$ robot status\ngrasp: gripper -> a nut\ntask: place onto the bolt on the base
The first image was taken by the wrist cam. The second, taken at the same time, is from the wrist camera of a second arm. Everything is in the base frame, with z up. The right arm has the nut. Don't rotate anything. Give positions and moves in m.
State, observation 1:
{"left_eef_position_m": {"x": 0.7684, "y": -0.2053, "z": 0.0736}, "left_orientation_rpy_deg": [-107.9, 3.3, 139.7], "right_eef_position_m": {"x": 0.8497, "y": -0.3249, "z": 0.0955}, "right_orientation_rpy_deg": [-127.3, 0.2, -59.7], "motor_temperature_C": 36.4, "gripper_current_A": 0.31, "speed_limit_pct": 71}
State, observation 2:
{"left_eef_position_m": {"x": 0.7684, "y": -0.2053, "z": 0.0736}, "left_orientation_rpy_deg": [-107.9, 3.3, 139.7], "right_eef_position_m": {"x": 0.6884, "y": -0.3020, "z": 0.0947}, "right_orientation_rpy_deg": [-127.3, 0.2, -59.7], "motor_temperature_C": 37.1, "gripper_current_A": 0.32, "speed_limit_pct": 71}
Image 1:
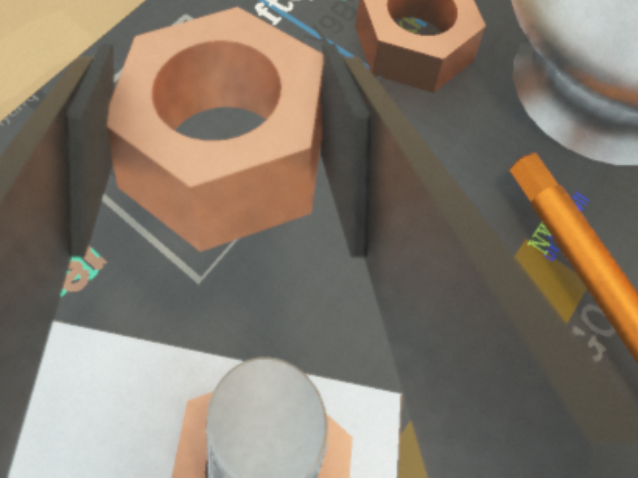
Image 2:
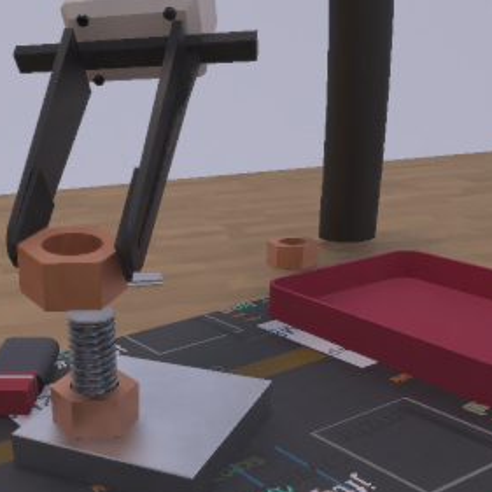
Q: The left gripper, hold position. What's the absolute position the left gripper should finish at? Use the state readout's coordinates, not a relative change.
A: {"x": 0.7684, "y": -0.2053, "z": 0.0736}
